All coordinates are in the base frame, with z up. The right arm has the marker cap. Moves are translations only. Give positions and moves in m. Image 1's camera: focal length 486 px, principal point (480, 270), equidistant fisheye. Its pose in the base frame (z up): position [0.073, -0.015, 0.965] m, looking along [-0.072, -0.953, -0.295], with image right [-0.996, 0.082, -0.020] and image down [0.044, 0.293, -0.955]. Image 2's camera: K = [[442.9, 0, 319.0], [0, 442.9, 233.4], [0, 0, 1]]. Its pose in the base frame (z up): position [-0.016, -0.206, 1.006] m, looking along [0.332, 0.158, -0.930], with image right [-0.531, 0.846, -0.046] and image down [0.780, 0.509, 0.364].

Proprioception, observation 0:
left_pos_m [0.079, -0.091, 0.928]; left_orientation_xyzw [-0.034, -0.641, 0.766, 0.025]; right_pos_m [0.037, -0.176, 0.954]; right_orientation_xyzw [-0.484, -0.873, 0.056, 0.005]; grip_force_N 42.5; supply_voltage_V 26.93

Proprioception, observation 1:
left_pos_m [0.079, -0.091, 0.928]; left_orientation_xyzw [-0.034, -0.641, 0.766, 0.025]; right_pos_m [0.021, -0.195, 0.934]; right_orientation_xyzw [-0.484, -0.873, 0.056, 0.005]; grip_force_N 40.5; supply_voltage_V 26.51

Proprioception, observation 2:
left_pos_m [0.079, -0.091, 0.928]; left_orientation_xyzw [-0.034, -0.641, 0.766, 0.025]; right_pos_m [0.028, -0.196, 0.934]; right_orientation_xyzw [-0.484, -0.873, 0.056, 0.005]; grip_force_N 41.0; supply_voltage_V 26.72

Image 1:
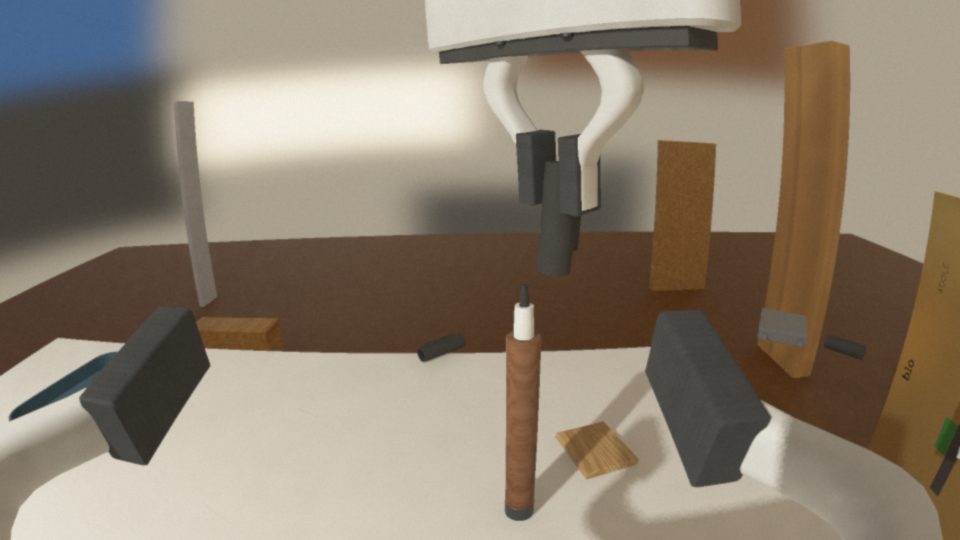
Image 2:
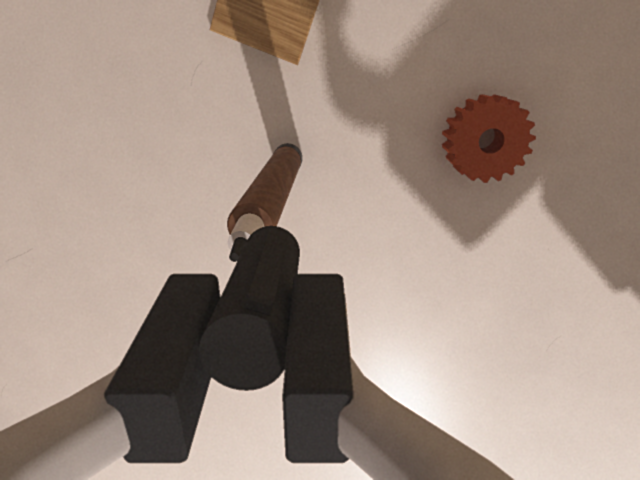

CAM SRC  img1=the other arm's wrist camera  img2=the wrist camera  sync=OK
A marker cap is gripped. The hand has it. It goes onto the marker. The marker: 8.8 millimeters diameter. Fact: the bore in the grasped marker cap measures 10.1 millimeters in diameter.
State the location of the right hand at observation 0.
[0.037, -0.176, 0.954]

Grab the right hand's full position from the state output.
[0.028, -0.196, 0.934]

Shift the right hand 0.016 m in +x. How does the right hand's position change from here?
[0.016, 0.000, 0.000]
